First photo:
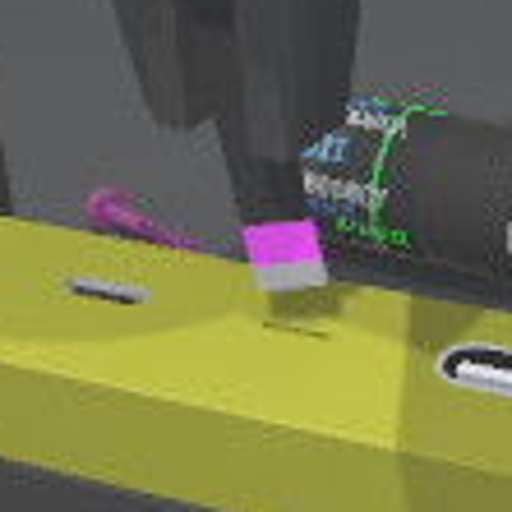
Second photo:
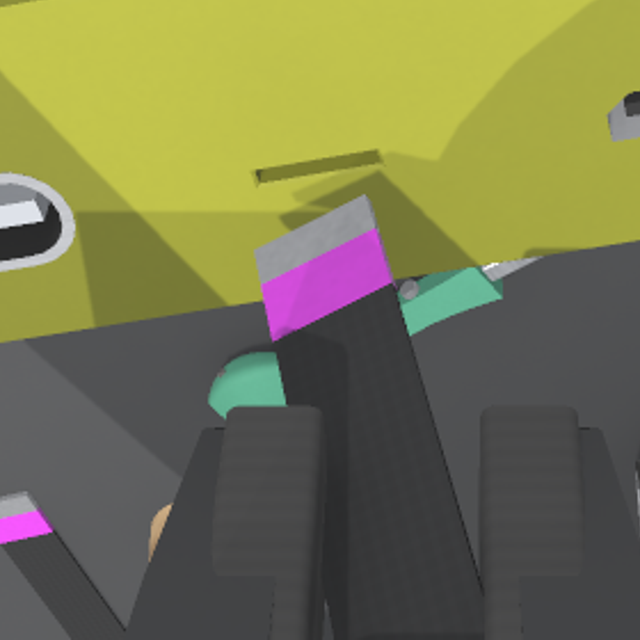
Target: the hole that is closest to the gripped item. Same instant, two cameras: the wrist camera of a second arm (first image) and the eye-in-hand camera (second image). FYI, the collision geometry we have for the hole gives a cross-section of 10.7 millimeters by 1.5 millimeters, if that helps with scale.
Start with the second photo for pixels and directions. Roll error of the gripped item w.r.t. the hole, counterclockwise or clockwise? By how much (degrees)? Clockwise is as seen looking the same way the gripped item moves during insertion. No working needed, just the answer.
13° counterclockwise

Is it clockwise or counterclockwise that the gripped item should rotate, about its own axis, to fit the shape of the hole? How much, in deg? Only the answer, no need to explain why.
13° clockwise

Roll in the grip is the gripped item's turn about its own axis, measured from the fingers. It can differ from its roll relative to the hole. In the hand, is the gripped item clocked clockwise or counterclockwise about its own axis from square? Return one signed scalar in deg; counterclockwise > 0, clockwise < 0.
+24

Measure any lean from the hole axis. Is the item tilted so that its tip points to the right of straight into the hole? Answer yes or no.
no

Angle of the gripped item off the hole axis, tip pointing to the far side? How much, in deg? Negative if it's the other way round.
-1

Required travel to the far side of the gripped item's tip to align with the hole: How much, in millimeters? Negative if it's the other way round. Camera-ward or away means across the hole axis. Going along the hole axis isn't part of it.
0
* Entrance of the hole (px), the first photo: (297, 329)
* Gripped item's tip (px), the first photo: (293, 286)
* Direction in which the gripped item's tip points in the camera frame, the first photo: [0.22, 0.91, 0.36]
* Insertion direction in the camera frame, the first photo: [0.06, 0.85, 0.52]
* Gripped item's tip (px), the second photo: (312, 226)
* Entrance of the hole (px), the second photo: (317, 169)
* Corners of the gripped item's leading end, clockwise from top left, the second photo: (253, 250), (365, 193), (371, 201), (259, 257)
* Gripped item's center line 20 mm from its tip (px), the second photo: (358, 414)
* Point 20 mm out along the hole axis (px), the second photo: (301, 338)
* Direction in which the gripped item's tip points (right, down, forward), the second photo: [-0.23, -0.61, 0.76]
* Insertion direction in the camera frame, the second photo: [0.00, -0.59, 0.81]
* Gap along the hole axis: 7 mm
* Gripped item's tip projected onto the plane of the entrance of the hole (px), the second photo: (317, 169)
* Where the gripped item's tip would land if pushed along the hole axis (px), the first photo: (297, 328)
